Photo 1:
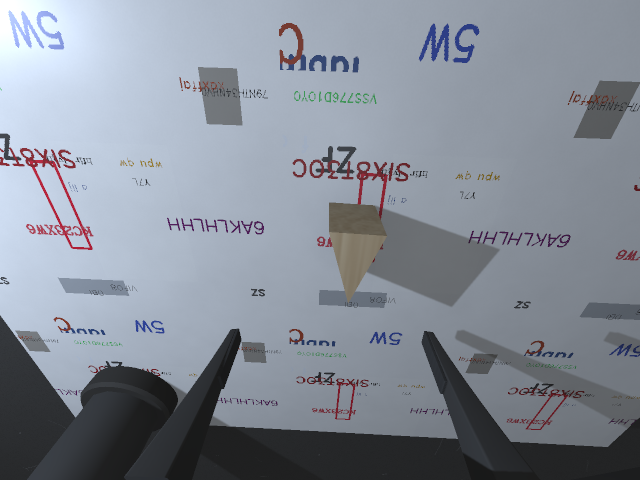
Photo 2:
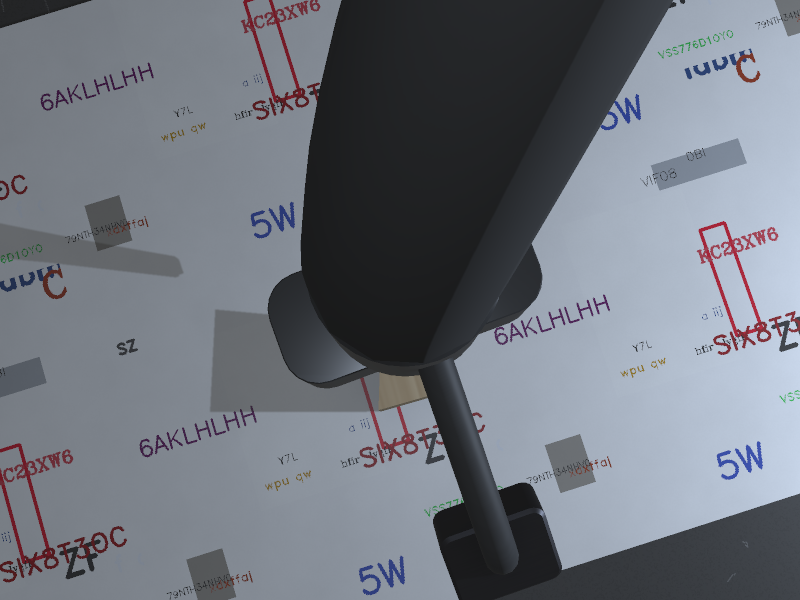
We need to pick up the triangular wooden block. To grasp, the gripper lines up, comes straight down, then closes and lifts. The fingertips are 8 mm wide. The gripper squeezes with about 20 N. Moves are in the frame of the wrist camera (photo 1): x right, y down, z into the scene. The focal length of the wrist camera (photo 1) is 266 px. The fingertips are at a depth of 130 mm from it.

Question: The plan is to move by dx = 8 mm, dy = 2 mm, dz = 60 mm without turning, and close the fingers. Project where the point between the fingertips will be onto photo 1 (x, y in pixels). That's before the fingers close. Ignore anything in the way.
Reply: (338, 307)

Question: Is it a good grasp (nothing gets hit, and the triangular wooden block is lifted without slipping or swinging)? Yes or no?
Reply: No

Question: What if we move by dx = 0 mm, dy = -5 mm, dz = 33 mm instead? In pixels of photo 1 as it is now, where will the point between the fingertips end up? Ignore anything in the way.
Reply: (328, 308)

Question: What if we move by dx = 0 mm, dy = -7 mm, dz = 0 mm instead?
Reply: (330, 321)
